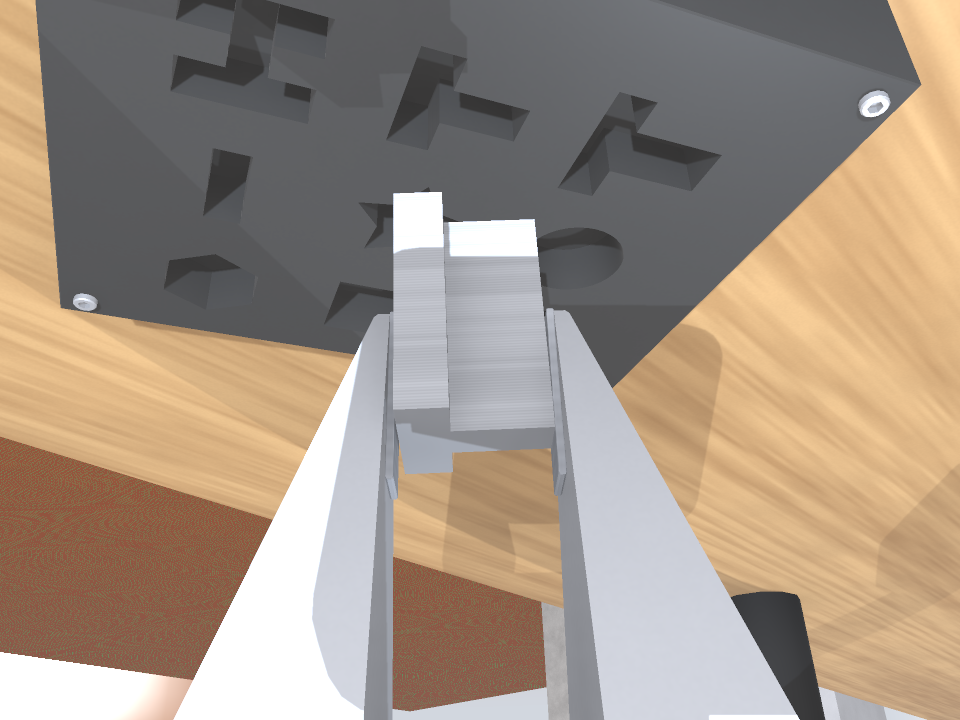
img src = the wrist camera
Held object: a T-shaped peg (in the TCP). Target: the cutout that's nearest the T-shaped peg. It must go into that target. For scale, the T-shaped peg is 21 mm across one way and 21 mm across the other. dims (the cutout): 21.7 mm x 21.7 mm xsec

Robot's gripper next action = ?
Twist the T-shaped peg 20.0° clockwise, as seen from its back end. Then guide it straight in.

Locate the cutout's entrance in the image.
(463, 111)

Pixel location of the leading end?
(466, 235)

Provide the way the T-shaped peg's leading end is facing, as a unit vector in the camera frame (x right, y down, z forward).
[-0.05, -0.87, 0.50]

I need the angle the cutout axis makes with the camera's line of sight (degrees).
43.5°

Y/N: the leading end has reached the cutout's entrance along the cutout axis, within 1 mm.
No

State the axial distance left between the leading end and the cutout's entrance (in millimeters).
27.0 mm

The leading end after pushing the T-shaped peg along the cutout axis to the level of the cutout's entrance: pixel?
(463, 111)
